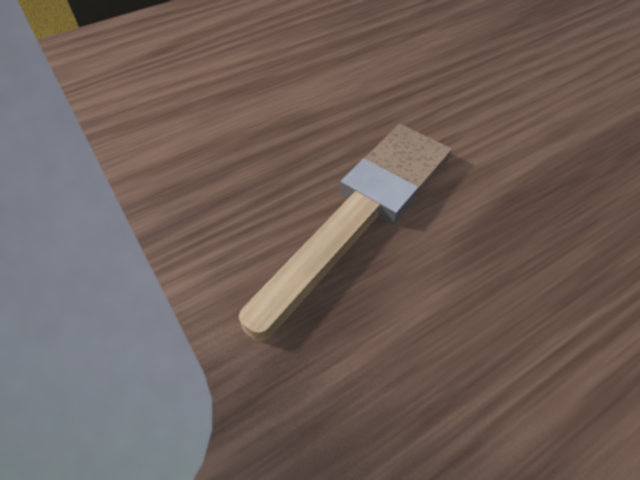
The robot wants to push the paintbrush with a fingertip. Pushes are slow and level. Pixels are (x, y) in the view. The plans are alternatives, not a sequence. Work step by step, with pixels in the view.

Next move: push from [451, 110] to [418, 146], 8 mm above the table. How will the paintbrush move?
Center of mass: [364, 206]
The line of the push goes through the center of mass.
That leaves almost no lever to turn it.
Answer: It slides along with almost no turn.

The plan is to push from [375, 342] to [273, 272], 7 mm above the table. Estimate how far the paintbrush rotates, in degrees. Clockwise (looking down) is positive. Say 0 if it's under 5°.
Center of mass: [364, 206]
Looking along the push, its line passes 72 mm left of the center of mass.
Pushing on the left turns it clockwise.
Answer: 16

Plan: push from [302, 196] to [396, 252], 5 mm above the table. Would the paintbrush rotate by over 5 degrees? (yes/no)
Center of mass: [364, 206]
Looking along the push, its line passes 17 mm right of the center of mass.
Pushing on the right turns it counterclockwise.
Answer: yes
